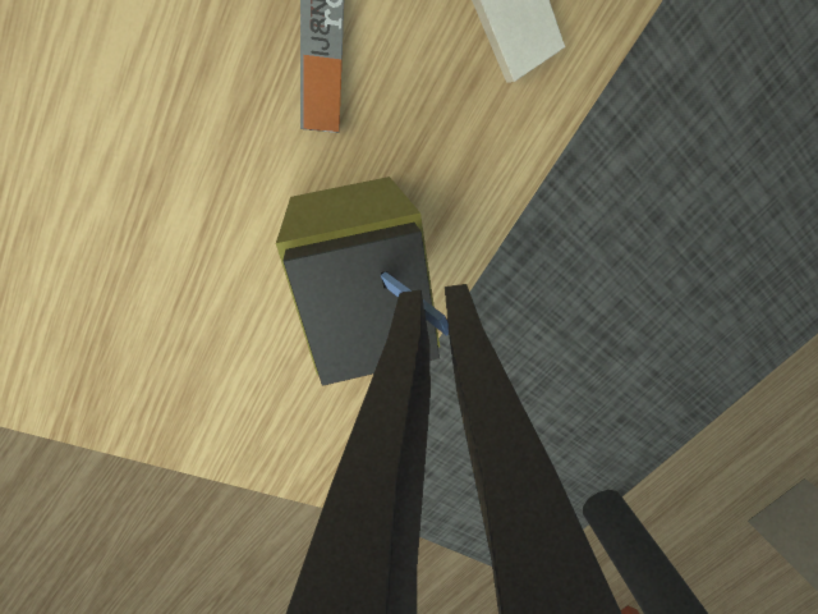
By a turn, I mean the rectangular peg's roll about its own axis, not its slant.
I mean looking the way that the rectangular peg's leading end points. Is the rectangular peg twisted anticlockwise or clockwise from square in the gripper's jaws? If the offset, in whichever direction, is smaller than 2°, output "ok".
Anticlockwise

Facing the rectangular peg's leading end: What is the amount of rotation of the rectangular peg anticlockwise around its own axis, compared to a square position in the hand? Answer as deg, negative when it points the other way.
-16

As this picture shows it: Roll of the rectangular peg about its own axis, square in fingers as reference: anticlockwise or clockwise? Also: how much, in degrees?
Anticlockwise, 16°
